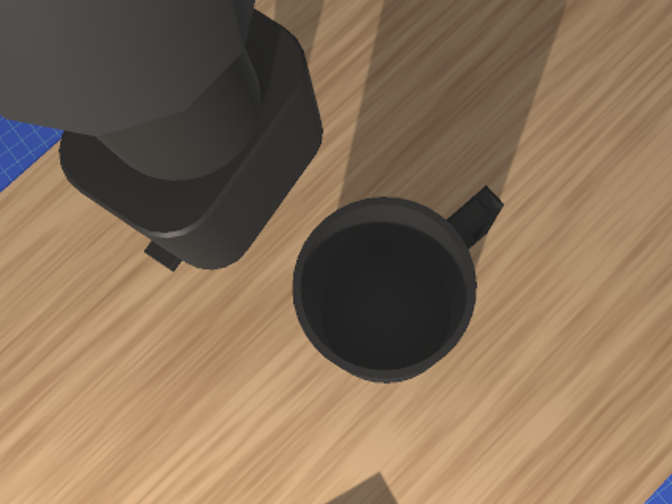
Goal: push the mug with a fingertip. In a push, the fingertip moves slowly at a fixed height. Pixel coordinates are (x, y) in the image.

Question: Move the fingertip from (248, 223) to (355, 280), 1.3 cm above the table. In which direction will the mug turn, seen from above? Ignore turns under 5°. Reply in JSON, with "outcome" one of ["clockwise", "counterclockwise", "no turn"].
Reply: {"outcome": "no turn"}
